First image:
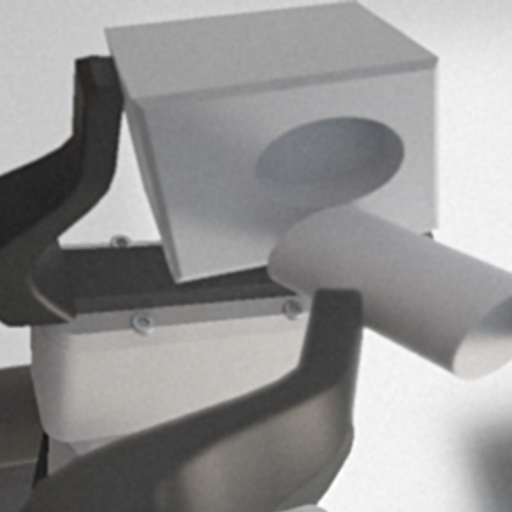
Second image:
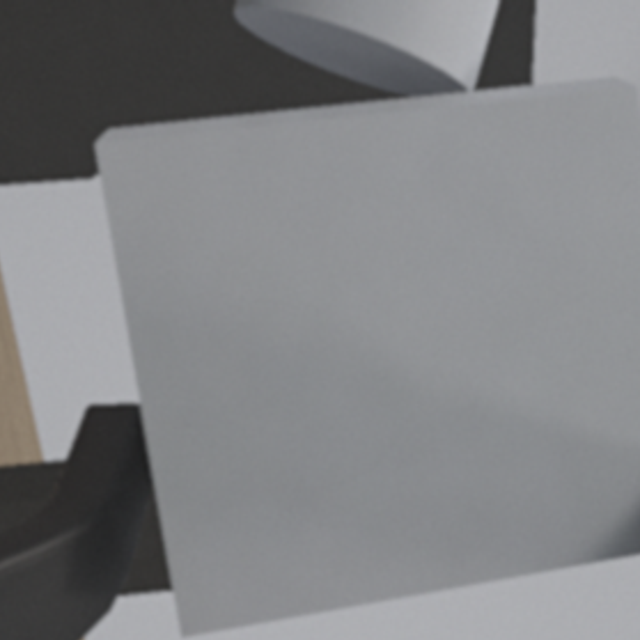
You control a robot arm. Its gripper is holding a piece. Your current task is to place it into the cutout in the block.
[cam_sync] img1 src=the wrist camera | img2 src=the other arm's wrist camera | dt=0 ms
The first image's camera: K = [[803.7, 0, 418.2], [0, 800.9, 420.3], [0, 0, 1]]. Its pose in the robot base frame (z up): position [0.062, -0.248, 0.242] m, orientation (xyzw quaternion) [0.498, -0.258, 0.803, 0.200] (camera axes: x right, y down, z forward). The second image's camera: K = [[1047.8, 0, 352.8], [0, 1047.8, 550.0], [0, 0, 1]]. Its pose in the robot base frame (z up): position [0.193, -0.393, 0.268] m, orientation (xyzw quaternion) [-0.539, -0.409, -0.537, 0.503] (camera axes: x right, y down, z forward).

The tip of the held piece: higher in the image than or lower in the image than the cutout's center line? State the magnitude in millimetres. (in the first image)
lower, 10.4 mm
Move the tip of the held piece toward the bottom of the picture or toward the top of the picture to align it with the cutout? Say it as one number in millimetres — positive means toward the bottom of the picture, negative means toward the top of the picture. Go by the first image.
-10.4
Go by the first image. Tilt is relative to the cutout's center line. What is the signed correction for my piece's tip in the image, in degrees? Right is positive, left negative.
24°
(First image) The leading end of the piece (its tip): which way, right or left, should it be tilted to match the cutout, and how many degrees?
Right, 24°
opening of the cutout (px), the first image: x=331, y=163
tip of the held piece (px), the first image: x=320, y=244
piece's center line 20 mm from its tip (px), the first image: x=416, y=289
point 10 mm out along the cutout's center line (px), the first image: x=353, y=189
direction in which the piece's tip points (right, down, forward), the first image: [-0.73, -0.43, 0.54]
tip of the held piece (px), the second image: x=355, y=56
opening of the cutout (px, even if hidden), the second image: x=384, y=137
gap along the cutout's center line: 4.4 mm
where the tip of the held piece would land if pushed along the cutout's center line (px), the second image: x=362, y=113
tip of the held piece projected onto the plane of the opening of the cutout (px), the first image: x=312, y=232
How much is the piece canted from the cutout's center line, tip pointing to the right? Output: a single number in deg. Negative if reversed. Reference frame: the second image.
-24
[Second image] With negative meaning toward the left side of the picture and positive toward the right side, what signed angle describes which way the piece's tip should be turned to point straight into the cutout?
+24°
